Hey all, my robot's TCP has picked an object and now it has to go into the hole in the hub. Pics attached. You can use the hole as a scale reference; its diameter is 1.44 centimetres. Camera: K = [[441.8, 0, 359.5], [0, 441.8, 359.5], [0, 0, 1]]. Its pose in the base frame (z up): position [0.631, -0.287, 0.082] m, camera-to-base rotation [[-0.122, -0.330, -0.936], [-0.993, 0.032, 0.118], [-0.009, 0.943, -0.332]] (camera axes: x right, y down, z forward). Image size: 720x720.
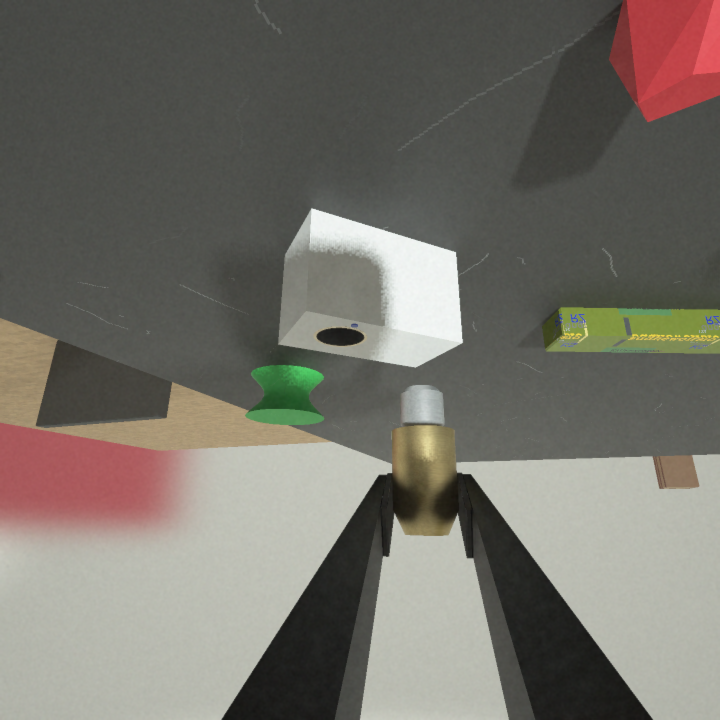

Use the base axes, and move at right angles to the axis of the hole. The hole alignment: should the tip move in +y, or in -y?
+y

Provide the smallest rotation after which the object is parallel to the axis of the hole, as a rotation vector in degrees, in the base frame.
[0, 0, 0]

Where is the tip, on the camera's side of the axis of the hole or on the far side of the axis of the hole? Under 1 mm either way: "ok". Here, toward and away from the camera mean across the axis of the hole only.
far side

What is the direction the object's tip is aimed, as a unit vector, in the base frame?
[0.00, 0.00, -1.00]

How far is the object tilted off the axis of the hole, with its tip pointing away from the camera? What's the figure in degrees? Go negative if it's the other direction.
0

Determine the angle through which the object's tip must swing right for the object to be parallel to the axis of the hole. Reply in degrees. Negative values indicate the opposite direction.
0

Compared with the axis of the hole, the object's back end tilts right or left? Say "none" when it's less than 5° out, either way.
none
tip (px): (421, 388)
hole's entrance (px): (340, 337)
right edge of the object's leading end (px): (436, 388)
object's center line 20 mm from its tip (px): (423, 450)
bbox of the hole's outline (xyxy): [316, 327, 364, 345]
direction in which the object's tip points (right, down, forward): [0.01, -0.94, 0.33]
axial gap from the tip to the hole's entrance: 10.7 mm
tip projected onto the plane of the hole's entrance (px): (419, 358)
